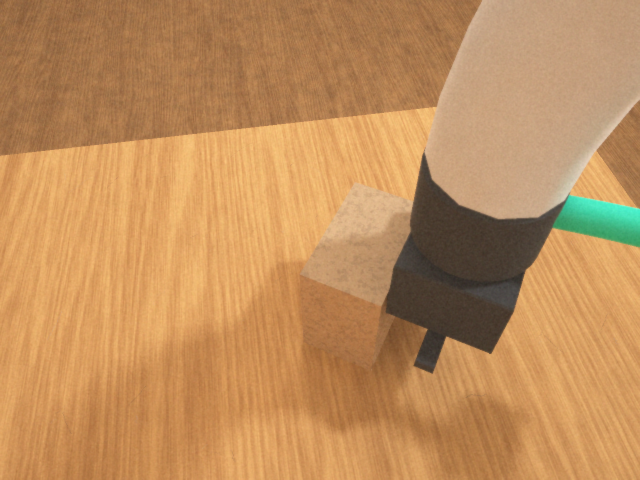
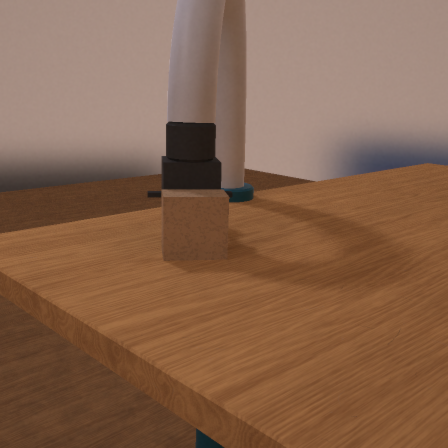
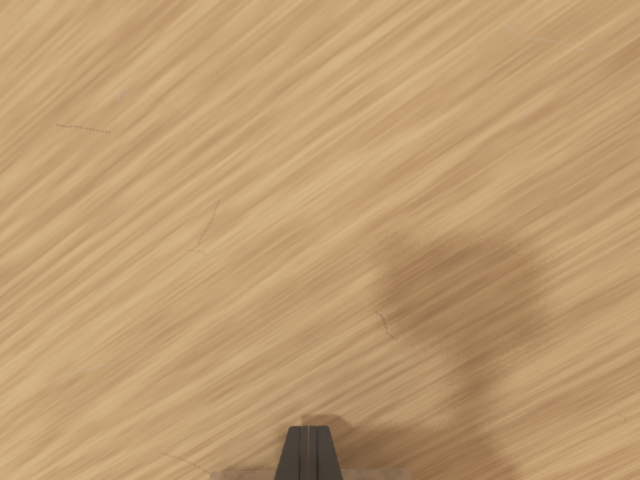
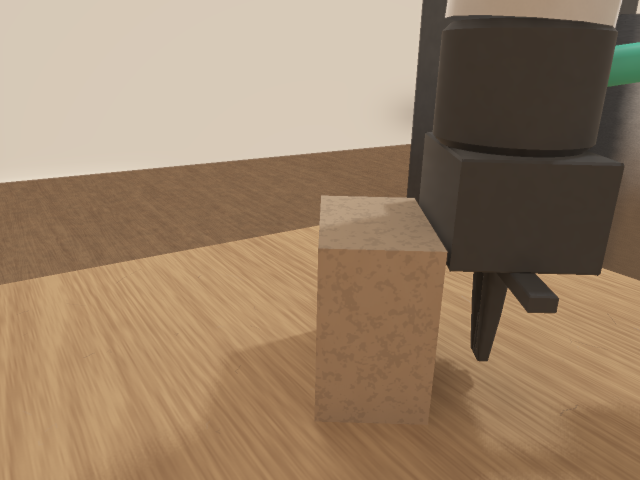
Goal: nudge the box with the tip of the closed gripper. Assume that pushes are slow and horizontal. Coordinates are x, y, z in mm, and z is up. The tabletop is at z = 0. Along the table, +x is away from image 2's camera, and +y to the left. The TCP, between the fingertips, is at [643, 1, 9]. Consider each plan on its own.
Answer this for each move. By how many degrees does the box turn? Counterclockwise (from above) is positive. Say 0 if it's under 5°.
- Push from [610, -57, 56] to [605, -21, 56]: 8
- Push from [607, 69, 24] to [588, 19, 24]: 8
